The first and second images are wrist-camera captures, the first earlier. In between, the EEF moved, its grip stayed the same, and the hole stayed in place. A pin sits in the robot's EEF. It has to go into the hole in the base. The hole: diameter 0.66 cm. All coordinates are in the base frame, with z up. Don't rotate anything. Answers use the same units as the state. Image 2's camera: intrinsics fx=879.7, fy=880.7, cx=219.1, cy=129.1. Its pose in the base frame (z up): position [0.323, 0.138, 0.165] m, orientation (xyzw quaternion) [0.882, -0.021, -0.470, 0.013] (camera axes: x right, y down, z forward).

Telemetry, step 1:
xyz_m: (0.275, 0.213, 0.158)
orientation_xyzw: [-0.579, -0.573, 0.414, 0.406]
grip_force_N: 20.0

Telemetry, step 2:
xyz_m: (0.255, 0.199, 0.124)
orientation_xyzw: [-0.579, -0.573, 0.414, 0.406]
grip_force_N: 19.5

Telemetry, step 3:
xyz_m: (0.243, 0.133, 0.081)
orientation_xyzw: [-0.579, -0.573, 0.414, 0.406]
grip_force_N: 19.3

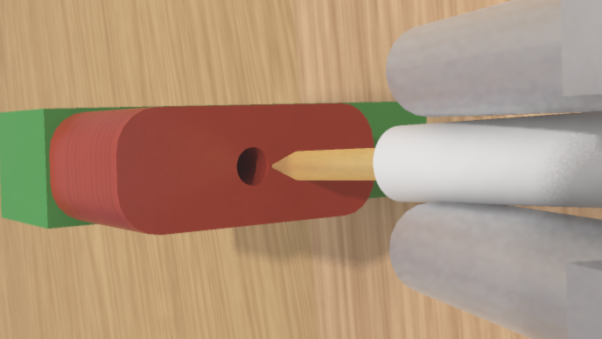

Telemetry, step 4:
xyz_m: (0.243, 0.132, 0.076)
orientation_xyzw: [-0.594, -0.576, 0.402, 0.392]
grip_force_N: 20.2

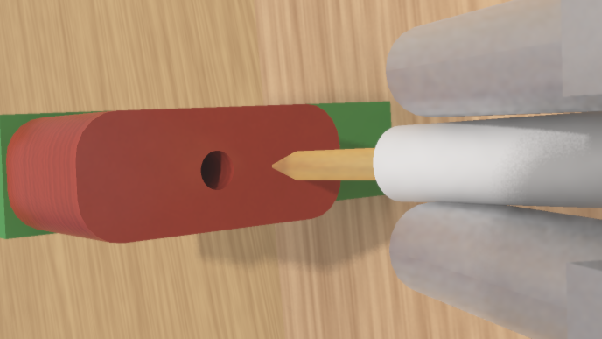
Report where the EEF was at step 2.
(0.255, 0.199, 0.124)
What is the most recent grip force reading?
20.2 N
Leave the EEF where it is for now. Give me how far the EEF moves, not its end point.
(0.000, 0.000, 0.000)
